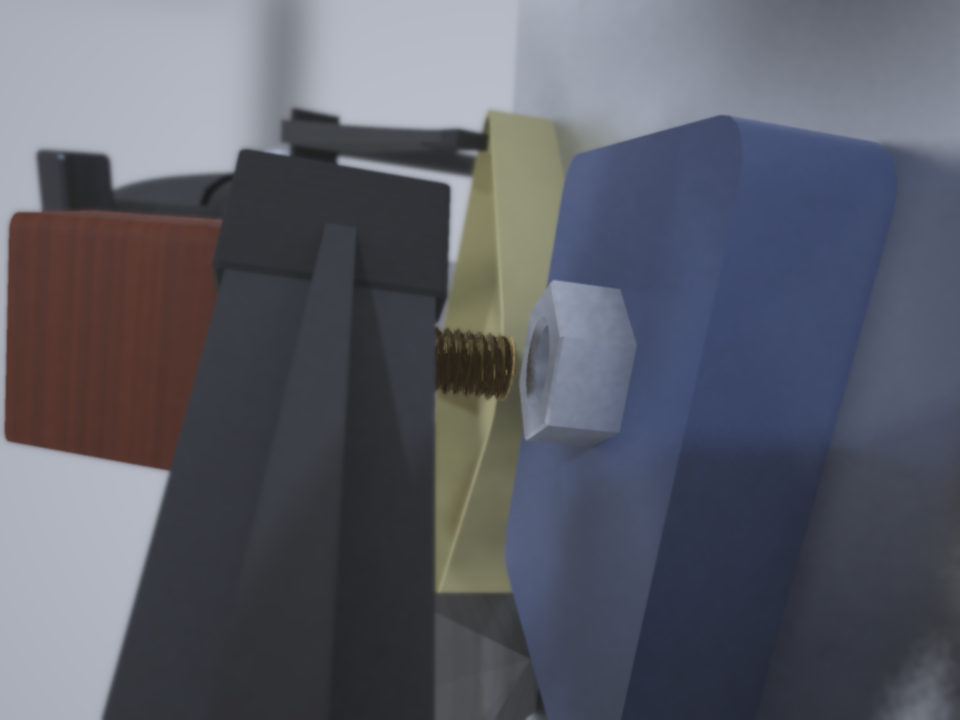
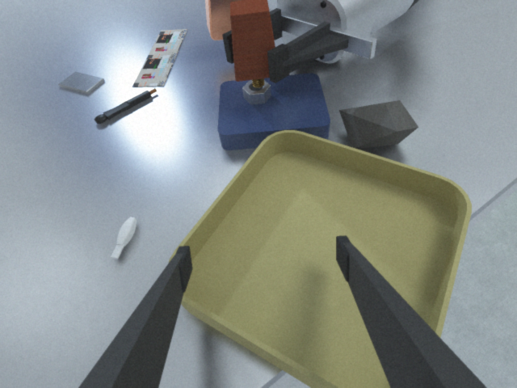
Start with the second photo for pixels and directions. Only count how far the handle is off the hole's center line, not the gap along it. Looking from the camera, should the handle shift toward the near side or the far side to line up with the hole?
Far side
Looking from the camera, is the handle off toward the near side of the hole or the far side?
Near side
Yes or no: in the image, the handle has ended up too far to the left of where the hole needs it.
No
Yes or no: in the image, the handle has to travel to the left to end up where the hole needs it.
Yes
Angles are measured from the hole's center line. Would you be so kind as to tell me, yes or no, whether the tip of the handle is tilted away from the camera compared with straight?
No
